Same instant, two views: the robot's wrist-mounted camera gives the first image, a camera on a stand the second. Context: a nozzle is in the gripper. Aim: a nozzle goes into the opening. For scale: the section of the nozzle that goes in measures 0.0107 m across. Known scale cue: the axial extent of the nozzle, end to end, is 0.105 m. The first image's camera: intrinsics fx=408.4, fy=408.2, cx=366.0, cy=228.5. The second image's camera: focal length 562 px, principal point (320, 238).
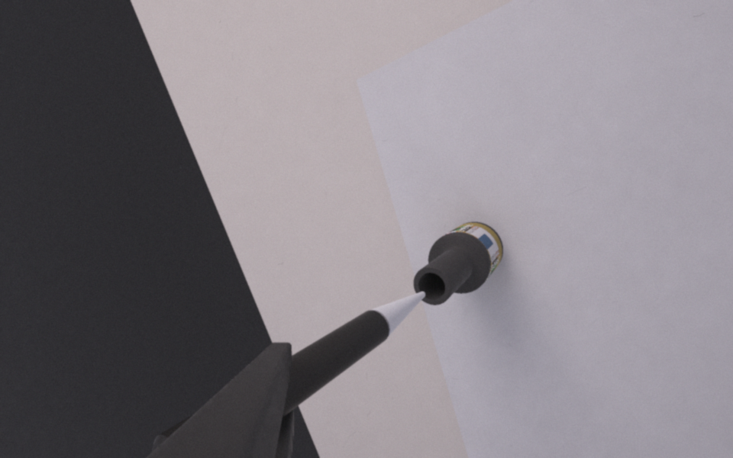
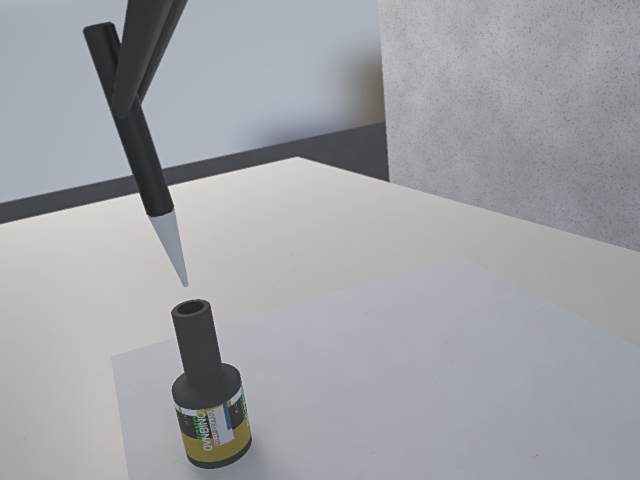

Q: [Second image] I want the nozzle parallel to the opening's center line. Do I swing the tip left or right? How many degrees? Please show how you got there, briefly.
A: Tip at (186, 286)
50 mm back along its center line: (147, 172)
If it were straight, that would be at (162, 169)
The difference has a component of 14.6 px left
At about 2.67 px/mm, that's 14.6 / 2.67 = 5.5 mm
Its back end leans asin(5.5 / 50) = 6° that way, so its tip points right
Answer: Left, 6°
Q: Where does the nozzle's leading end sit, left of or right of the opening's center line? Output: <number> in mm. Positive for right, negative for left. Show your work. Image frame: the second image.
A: Tip at (186, 286), opening at (190, 307)
Gap along the axis ≈ 10.3 mm
Pushed straight in, it lands at (190, 307)
Its miss has a component of 0.1 px right
Scale that way ≈ 2.43 px/mm
Offset = 0.1 / 2.43 = 0.0 mm
Answer: 0.0
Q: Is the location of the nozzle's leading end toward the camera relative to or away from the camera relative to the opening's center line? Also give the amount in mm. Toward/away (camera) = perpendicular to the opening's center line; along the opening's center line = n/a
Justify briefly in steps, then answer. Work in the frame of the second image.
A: The second image: tip at (186, 286), opening at (190, 307)
The first image: tip at (422, 294), opening at (431, 286)
Let g be the gap along the axis, d the offset away from the second image's camera, and s the offset to the right in the second image
s ≈ 0.1 mm
In the second image it looks 9.3 mm out along the axis: 0.91 g + 0.42 d = 9.3
In the first image it looks 0.1 mm across the axis (down is positive): -0.83 d + 0.56 s = 0.1
Solving: g = 10.2 mm, d = -0.1 mm
Answer: Toward, 0.1 mm
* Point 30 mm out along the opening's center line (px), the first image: (402, 311)
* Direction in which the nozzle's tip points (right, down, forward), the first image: [0.57, -0.18, 0.80]
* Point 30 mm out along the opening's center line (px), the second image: (177, 242)
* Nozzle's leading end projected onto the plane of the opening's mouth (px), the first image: (431, 286)
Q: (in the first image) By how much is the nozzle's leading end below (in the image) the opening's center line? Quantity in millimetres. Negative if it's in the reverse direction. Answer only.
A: 0.1
